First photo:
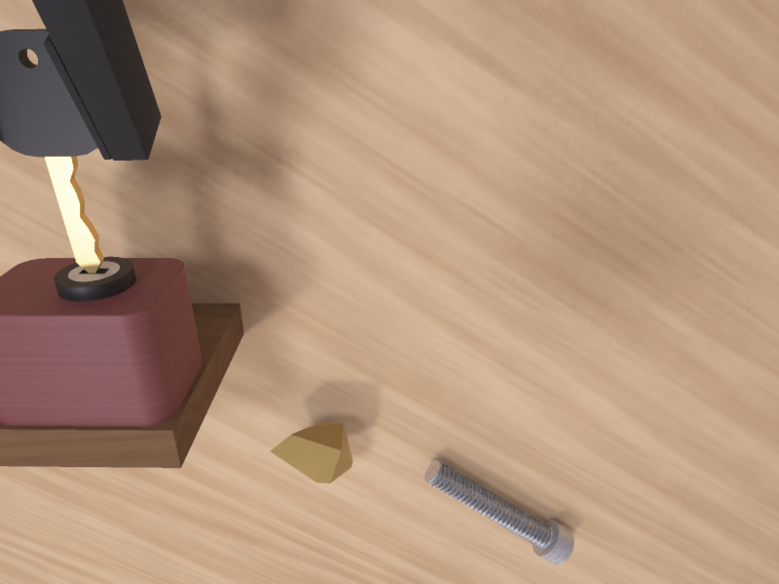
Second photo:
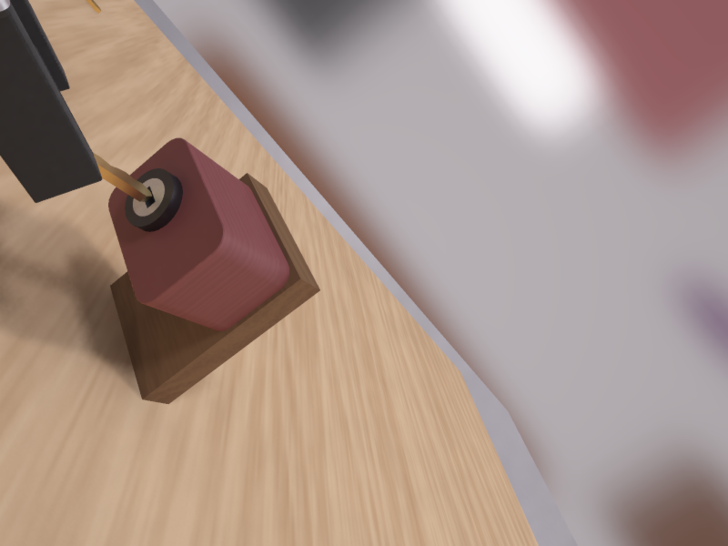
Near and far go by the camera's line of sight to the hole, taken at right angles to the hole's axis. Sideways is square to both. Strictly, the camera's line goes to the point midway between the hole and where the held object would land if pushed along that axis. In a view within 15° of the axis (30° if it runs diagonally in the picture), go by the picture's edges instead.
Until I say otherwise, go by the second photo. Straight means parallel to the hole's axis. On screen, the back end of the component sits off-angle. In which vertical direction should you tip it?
Down
